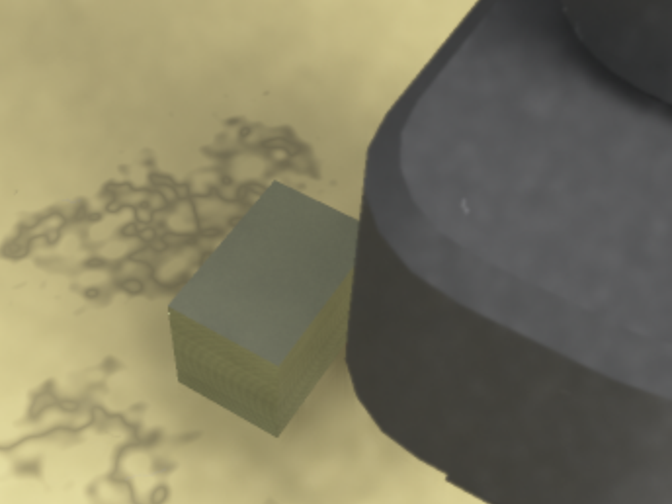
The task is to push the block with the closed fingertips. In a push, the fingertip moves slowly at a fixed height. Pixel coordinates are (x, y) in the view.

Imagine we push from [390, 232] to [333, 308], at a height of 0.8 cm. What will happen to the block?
It slides, and turns clockwise by about 10° (seen from above).

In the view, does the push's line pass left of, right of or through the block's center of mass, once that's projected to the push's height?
Right of it

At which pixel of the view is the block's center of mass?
[276, 308]
